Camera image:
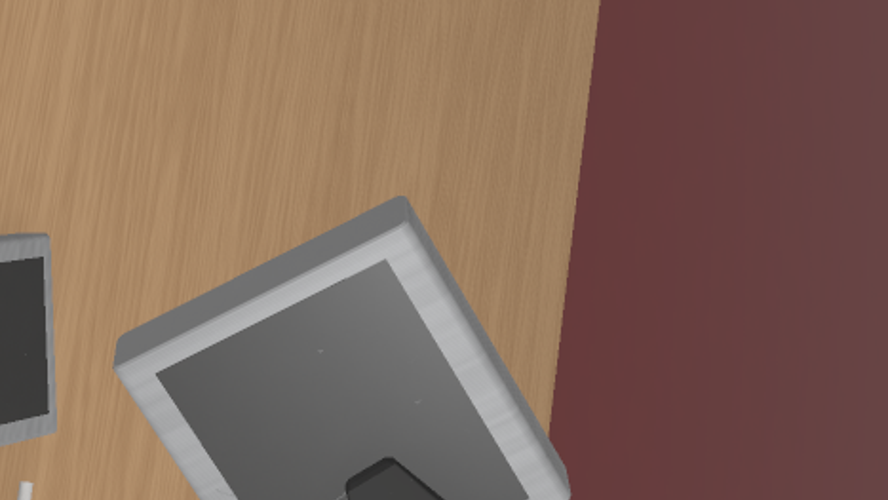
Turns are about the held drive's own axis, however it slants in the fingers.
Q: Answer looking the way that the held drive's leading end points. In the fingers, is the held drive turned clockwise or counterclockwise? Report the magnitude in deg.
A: 11° counterclockwise
